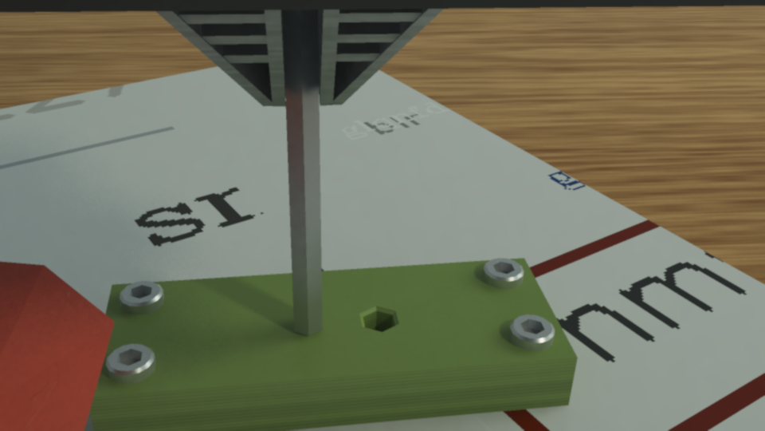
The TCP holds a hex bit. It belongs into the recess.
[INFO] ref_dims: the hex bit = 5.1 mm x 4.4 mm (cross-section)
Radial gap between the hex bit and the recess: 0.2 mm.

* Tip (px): [308, 327]
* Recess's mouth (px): [379, 318]
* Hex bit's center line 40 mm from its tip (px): [301, 85]
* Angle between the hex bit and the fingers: 40°
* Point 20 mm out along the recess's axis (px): [382, 209]
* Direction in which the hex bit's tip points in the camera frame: [-0.02, 0.86, 0.51]
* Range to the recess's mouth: 13.2 cm
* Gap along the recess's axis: 0.2 mm
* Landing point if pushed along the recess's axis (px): [308, 327]
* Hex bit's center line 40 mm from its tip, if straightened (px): [301, 85]
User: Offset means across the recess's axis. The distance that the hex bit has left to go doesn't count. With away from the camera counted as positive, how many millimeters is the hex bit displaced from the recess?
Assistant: -2.2 mm
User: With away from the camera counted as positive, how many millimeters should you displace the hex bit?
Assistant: 2.2 mm
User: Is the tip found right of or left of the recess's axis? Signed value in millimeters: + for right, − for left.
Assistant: -11.1
